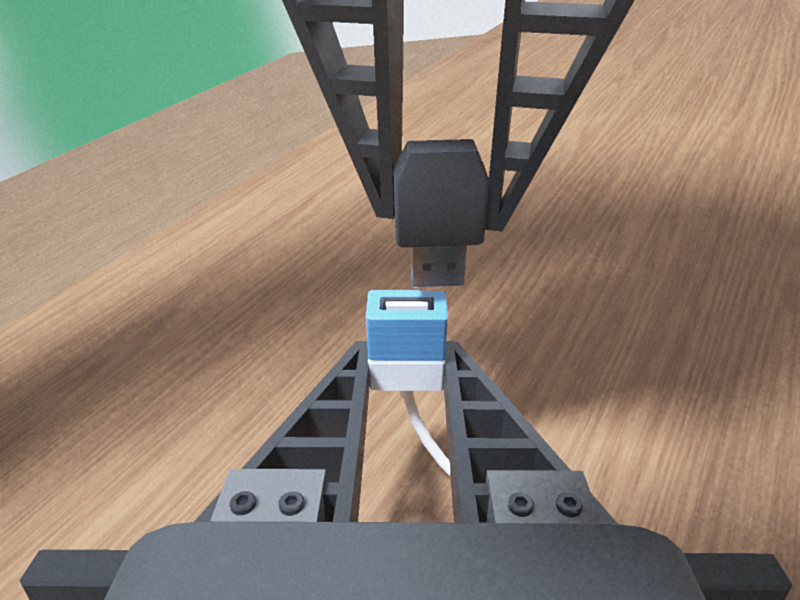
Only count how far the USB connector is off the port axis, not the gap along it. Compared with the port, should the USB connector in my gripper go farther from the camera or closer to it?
It should go closer to the camera.
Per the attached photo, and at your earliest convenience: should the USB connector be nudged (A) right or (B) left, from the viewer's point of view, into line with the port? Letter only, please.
B
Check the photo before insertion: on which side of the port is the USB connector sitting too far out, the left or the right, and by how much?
The right, 6.9 mm
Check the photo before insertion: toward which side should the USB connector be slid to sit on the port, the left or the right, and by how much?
The left, 6.9 mm
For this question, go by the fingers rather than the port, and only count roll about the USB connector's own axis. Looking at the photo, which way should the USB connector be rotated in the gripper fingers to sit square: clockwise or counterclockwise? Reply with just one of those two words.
clockwise
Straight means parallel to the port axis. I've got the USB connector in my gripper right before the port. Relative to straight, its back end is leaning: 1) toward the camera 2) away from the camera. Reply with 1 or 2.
1
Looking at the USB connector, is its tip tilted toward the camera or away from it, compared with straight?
away
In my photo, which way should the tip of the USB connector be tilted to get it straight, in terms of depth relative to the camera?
Toward the camera
